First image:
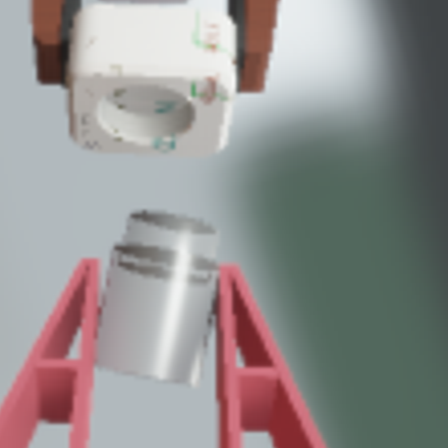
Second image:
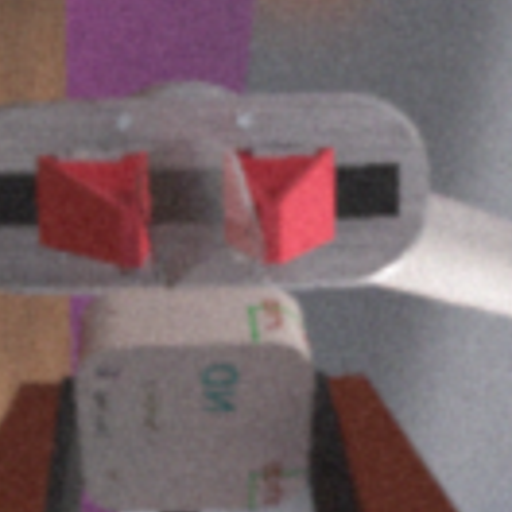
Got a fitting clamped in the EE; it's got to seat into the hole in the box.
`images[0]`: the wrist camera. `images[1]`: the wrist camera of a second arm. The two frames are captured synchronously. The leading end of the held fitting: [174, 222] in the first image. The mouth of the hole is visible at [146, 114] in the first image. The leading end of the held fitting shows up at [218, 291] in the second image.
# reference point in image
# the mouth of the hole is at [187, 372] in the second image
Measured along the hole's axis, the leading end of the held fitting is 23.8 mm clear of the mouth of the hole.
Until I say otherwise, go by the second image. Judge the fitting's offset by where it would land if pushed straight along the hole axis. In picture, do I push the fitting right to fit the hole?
No
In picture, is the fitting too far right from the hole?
Yes
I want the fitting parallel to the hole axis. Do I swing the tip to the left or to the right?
left
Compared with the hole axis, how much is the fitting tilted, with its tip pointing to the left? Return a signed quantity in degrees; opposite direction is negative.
-7
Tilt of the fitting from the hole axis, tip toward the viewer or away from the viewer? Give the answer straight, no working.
away
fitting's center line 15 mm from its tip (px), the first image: [158, 303]
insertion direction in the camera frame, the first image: [0.02, -0.87, 0.50]
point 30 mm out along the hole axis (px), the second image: [181, 273]
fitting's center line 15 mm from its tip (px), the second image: [201, 227]
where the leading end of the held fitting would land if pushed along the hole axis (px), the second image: [227, 371]
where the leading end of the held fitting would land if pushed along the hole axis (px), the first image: [177, 116]
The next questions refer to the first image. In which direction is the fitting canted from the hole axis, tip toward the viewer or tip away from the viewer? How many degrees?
19 degrees toward
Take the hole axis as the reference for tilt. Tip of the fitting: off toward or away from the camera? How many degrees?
Toward, 19°
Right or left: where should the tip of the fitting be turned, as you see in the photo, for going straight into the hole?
left
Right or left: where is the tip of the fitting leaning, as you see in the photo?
right
